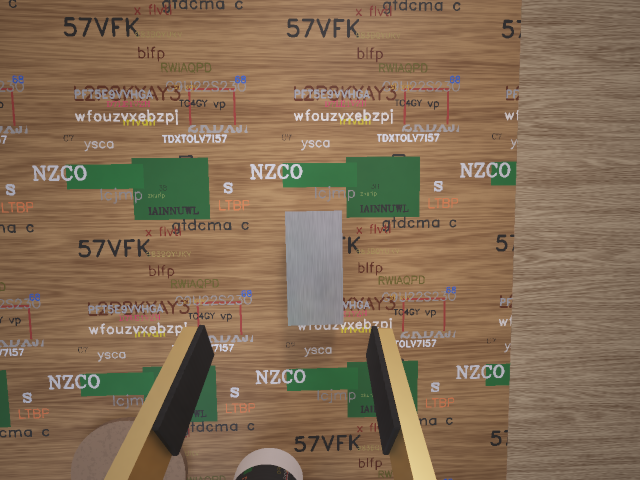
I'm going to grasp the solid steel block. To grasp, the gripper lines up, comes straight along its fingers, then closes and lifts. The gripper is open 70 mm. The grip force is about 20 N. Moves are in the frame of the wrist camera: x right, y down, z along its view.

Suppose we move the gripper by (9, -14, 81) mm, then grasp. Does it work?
Yes.

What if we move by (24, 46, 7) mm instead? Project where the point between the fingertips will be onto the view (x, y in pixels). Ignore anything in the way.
(342, 433)

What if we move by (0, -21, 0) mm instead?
(289, 292)

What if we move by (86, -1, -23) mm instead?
(527, 362)

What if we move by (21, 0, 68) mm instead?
(330, 303)

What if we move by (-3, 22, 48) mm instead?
(294, 345)

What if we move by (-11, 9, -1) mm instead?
(264, 361)

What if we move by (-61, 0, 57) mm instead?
(207, 307)

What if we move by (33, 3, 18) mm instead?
(358, 331)
